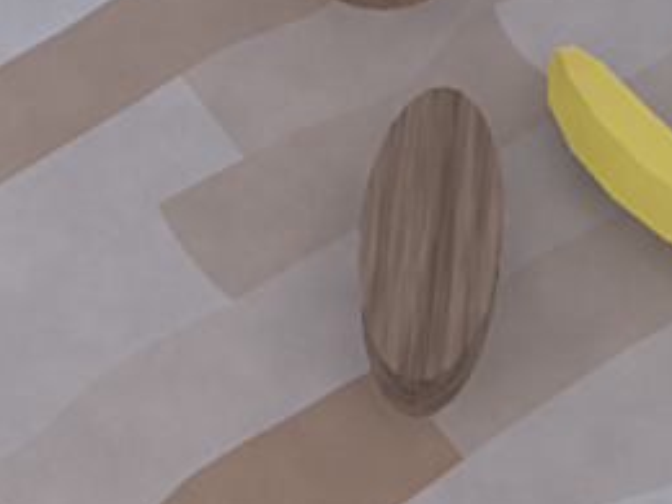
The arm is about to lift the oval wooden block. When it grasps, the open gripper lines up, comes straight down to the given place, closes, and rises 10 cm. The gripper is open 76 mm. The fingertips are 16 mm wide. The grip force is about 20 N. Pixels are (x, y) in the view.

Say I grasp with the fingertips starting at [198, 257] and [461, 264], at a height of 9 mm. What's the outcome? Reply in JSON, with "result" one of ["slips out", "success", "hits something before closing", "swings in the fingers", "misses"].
{"result": "hits something before closing"}
